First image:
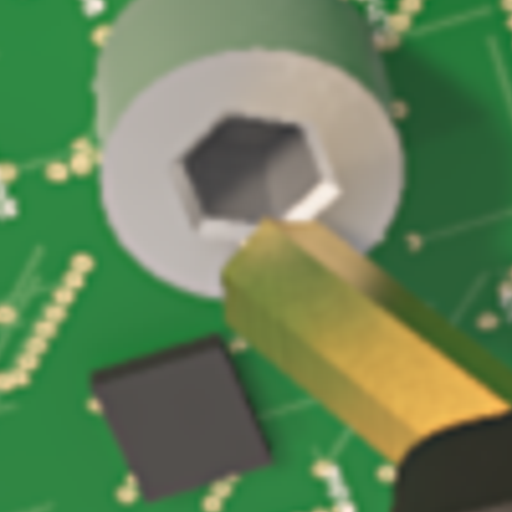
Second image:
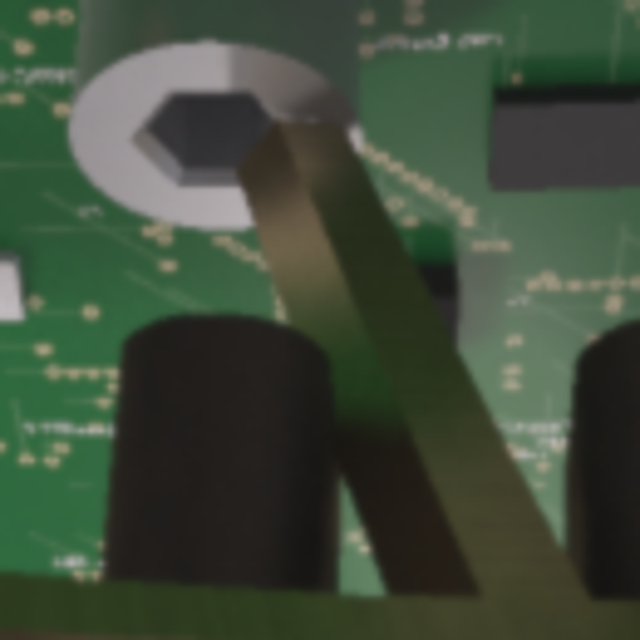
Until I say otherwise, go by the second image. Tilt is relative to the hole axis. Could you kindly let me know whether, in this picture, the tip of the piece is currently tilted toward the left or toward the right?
The tip is tilted toward the left.
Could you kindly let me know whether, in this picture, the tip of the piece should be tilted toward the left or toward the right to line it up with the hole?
The tip should be tilted toward the right.
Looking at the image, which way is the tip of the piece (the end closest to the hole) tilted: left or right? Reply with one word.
left
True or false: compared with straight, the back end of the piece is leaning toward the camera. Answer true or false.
true
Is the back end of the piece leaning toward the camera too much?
Yes
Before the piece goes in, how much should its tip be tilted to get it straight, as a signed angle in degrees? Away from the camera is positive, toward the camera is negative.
-30.0°
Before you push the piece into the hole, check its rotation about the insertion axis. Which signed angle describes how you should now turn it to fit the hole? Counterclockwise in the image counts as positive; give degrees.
+11.3°
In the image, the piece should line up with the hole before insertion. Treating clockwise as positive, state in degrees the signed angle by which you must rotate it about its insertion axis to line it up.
-11.3°
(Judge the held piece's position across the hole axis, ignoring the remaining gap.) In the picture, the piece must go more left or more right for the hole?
More left
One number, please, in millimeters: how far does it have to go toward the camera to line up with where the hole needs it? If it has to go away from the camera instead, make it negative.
+0.8 mm
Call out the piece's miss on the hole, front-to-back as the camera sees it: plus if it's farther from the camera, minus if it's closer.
+0.8 mm
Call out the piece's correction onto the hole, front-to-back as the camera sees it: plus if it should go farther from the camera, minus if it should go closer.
-0.8 mm
